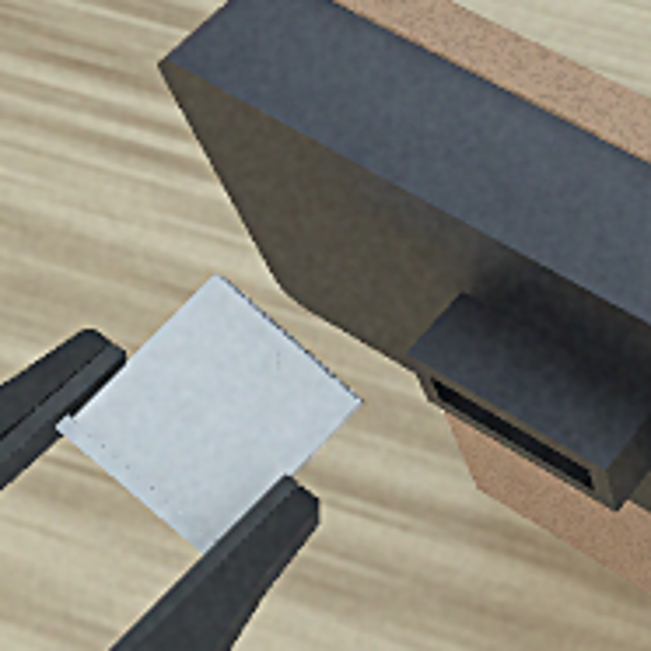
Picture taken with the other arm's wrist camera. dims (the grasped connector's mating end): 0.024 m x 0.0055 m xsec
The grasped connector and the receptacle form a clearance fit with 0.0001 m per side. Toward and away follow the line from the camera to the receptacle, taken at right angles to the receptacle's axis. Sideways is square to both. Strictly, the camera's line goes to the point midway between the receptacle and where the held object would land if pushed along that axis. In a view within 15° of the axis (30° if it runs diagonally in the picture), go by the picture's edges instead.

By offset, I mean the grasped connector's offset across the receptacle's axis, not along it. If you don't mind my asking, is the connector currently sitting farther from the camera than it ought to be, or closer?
farther

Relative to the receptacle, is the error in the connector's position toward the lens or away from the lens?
Away from the lens

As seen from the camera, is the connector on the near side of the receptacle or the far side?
far

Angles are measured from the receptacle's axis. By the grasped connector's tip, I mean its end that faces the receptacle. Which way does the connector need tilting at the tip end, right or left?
Left

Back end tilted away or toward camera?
away

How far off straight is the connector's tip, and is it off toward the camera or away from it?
17°, toward the camera

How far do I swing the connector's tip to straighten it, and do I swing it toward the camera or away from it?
17°, away from the camera

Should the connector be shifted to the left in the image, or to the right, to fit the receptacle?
It should be shifted to the right.

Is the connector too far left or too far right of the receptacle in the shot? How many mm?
Left, 28 mm

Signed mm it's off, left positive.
28 mm
